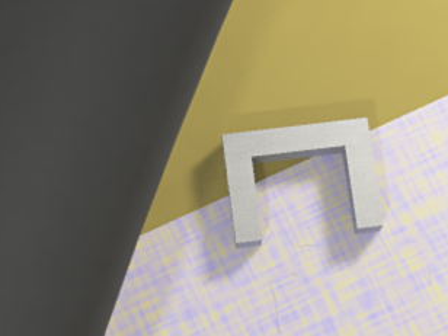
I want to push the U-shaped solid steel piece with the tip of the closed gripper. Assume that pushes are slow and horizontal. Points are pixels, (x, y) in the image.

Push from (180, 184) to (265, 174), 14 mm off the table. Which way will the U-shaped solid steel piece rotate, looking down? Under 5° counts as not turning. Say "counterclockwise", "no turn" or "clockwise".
no turn
